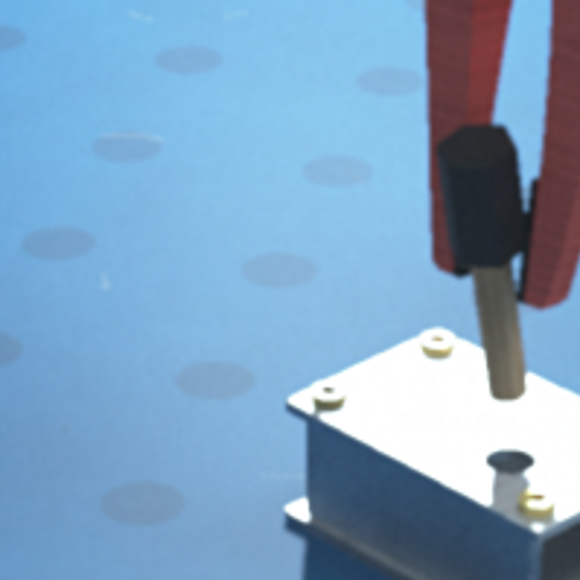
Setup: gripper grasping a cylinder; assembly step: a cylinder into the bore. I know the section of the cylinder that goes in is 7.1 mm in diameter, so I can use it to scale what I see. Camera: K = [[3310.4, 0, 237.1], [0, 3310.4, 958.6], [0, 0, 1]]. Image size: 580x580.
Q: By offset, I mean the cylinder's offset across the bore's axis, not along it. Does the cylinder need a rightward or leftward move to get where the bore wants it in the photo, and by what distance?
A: Rightward, 0.9 mm

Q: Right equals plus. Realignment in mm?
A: 0.9 mm

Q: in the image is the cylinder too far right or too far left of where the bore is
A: too far left

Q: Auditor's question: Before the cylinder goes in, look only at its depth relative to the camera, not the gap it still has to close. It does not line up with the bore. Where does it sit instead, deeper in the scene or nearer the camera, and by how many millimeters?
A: Deeper in the scene, 8.3 mm

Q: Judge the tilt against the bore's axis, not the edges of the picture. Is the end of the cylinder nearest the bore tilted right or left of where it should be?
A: right

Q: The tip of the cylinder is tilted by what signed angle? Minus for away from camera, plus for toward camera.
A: -8°
